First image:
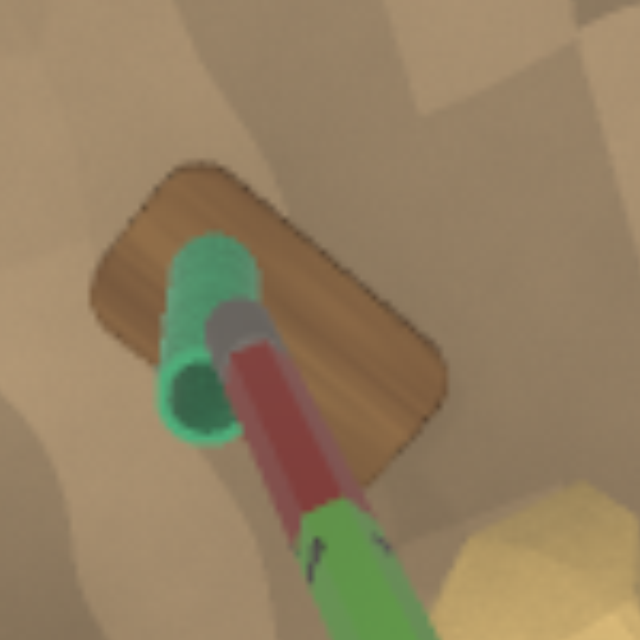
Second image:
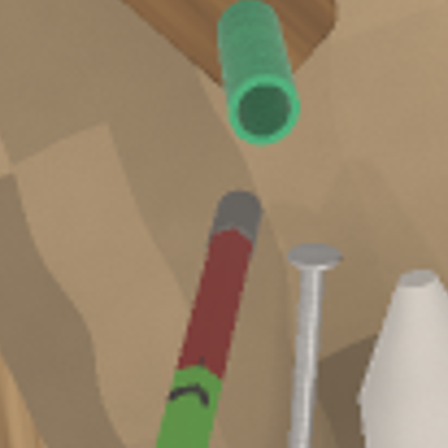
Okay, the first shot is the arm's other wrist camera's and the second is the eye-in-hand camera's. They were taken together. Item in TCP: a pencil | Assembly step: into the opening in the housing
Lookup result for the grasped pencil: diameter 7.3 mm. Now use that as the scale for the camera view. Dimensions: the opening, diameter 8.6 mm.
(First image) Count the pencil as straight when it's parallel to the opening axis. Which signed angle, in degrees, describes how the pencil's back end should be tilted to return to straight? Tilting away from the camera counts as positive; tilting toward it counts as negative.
+2°
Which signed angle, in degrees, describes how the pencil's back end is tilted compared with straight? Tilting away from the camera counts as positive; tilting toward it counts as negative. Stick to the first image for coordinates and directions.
-2°
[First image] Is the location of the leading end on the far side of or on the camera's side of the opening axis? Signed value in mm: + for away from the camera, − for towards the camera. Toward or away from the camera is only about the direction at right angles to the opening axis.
-12.0
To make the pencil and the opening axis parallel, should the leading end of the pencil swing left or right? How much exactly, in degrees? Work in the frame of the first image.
9° right
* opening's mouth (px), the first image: [206, 397]
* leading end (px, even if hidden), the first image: [236, 329]
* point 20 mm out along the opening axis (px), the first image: [201, 468]
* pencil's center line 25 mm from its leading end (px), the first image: [276, 412]
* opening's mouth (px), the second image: [264, 110]
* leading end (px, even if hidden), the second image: [240, 209]
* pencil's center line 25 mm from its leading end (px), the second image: [222, 281]
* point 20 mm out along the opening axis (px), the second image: [273, 157]
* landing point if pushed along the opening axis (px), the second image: [235, 180]
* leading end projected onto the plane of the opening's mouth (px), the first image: [238, 293]
